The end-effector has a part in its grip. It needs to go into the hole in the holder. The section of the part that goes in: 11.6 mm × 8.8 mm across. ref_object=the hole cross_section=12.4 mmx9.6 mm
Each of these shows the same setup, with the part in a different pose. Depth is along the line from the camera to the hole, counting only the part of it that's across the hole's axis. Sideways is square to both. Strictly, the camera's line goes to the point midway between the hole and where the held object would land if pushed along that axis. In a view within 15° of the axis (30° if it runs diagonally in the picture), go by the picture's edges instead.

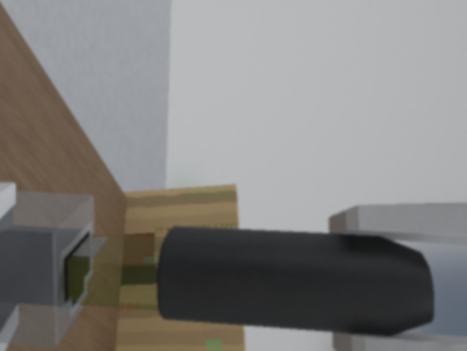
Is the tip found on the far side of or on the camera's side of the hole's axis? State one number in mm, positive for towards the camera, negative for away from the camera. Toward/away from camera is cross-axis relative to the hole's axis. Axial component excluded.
-0.1

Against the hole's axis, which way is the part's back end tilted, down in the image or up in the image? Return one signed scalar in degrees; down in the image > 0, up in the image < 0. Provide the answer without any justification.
0

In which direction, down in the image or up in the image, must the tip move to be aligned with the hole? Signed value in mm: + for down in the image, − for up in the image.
-0.1

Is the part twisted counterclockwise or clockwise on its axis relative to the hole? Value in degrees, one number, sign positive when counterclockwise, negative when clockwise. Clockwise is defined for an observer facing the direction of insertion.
0
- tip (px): [78, 265]

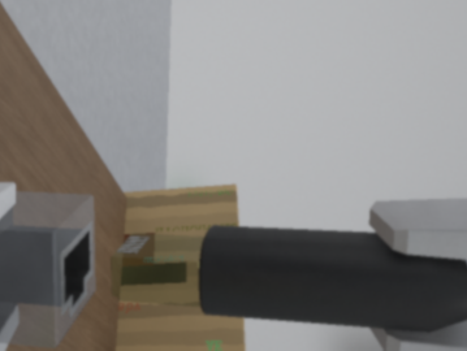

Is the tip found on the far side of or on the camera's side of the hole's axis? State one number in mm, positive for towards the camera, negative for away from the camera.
-4.7

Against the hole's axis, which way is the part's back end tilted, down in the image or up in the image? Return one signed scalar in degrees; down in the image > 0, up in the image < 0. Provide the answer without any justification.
0

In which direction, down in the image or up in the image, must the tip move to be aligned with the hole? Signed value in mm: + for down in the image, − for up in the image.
0.8

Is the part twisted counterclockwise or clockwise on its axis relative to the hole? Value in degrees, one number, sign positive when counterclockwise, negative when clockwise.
-2

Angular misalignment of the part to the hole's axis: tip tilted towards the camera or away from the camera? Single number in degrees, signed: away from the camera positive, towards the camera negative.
3
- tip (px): [121, 262]

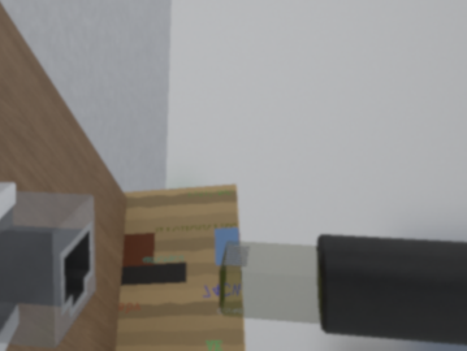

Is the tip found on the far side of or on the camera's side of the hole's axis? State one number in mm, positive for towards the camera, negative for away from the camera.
0.0

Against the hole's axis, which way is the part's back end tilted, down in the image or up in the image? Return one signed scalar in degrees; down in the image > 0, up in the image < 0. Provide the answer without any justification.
0

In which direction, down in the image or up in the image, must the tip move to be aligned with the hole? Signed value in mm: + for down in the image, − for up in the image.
0.0

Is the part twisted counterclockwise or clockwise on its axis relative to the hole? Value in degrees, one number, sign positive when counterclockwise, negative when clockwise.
0

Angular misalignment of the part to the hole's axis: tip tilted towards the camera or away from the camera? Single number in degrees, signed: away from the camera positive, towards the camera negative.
0
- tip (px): [223, 274]

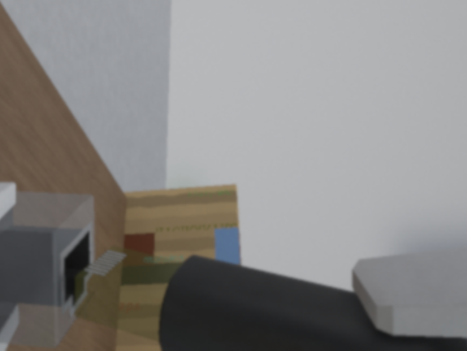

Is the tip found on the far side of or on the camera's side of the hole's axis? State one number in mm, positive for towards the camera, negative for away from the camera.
1.4

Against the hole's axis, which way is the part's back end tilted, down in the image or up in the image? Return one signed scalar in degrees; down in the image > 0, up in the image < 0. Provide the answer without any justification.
9

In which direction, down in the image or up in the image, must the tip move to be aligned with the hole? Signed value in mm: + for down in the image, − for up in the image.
-2.0

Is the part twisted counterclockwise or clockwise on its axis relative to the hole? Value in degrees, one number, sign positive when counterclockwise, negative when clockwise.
2

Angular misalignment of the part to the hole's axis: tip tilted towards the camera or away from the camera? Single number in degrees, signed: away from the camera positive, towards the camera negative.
9
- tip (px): [93, 278]

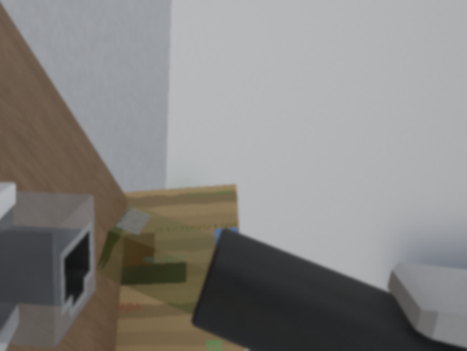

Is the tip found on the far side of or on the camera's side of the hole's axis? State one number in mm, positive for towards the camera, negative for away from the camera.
9.7

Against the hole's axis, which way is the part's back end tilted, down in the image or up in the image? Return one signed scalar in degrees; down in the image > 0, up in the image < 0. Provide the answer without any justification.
18

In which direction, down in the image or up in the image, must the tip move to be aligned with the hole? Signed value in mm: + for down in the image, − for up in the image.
4.8

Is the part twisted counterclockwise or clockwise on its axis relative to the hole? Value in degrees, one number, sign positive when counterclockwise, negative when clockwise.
1
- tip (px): [114, 235]

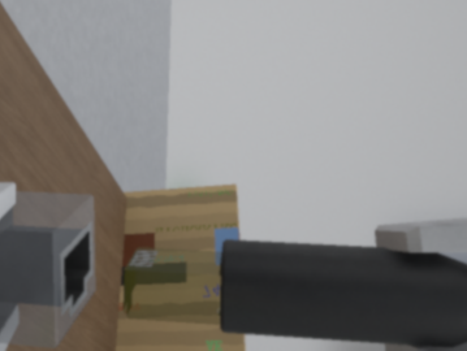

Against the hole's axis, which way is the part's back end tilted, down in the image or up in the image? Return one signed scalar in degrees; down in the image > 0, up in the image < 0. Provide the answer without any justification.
-1

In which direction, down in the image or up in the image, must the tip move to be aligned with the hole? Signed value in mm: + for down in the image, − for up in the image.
-1.5

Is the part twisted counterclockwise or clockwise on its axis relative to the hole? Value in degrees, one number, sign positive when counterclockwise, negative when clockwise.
-6

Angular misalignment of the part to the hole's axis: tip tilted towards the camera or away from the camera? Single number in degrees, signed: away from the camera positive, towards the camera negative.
-4
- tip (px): [130, 278]

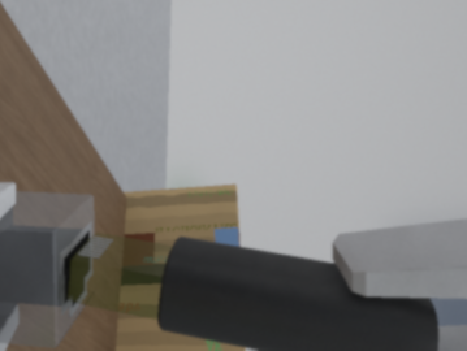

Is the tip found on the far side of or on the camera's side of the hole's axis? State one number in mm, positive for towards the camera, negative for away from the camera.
0.2

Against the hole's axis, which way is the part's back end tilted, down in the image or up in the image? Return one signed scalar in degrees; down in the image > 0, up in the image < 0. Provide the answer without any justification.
6

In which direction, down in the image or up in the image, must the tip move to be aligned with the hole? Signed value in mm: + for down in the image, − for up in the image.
0.2

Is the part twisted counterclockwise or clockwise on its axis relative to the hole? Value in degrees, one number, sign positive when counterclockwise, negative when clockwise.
0
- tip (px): [81, 263]

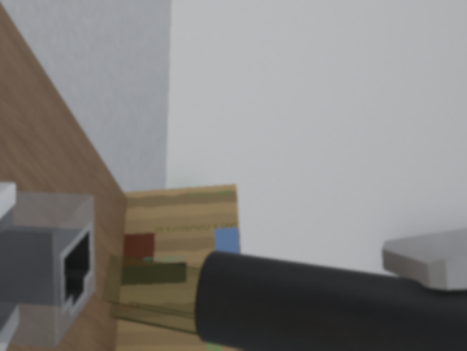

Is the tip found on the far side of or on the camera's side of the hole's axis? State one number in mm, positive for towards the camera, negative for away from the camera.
3.5

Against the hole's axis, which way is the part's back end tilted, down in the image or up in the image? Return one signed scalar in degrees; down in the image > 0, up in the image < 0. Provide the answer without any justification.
5

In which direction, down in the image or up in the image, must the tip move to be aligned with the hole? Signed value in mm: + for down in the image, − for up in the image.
-1.7

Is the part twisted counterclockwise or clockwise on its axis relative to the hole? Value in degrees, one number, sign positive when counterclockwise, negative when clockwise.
-26

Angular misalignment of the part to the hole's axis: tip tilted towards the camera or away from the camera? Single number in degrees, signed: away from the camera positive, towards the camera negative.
10
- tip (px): [121, 279]
